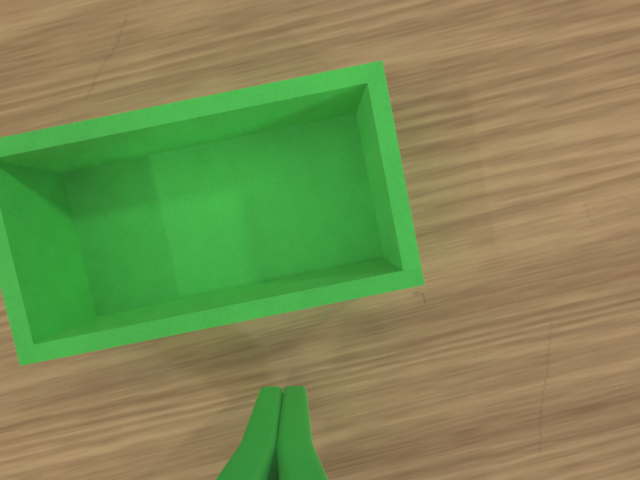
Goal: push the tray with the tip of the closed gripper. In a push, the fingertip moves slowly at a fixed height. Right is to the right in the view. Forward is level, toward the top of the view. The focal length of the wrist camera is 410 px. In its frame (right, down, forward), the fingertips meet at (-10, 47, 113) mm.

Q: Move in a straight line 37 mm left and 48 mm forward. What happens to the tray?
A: It slides, and turns clockwise by about 30° (seen from above).
